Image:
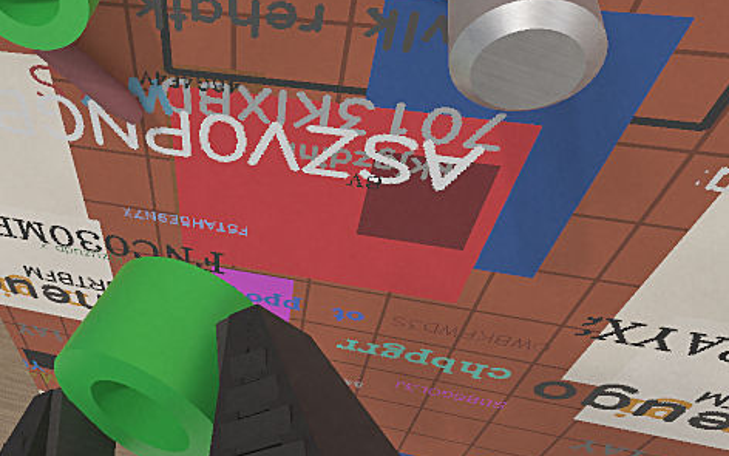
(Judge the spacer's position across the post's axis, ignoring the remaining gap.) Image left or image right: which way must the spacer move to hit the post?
Image right
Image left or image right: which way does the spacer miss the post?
Image left
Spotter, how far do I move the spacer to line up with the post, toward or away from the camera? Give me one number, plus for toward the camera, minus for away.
+43 mm
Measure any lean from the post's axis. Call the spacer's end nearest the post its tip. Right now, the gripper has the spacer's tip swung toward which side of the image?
Right
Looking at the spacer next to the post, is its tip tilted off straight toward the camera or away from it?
Its tip is tilted off away from the camera.
